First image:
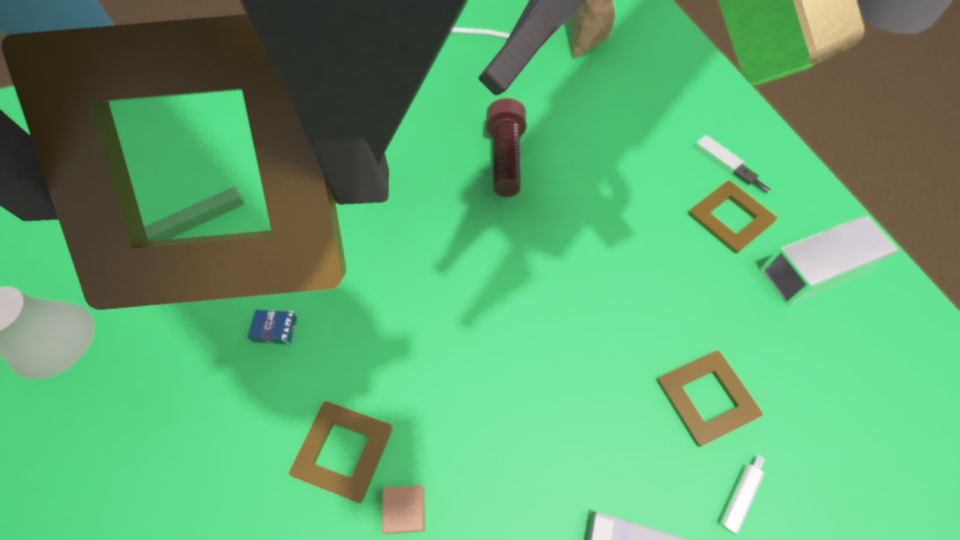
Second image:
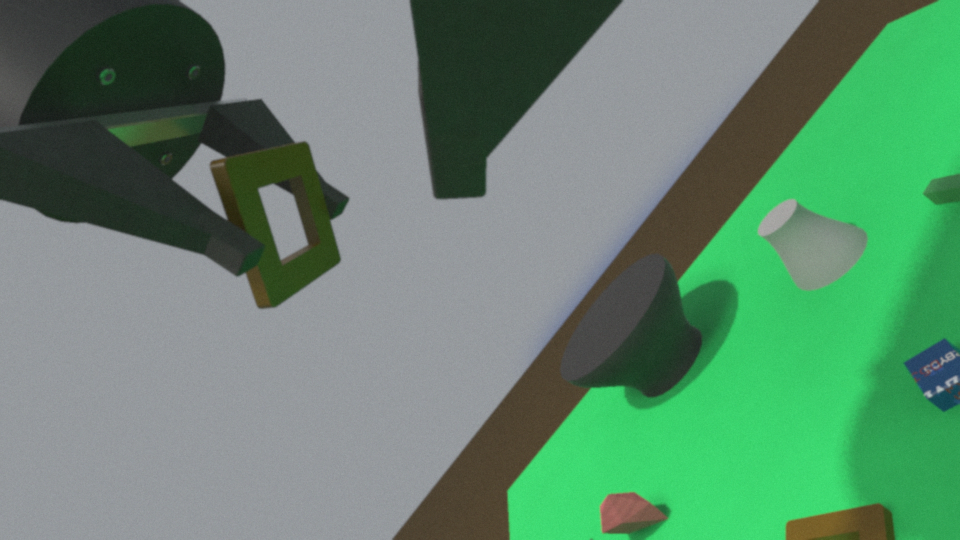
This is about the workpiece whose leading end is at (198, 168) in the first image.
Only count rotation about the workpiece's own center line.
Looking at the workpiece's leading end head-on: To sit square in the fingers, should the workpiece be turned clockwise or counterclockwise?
Counterclockwise

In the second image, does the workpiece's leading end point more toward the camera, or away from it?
Toward

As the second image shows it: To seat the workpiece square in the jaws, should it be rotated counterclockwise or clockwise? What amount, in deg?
2° counterclockwise

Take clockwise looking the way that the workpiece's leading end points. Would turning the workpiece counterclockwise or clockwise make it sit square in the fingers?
Clockwise

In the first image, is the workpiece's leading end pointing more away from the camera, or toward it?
Away

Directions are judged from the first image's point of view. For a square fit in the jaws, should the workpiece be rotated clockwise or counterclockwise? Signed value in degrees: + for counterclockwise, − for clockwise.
-2
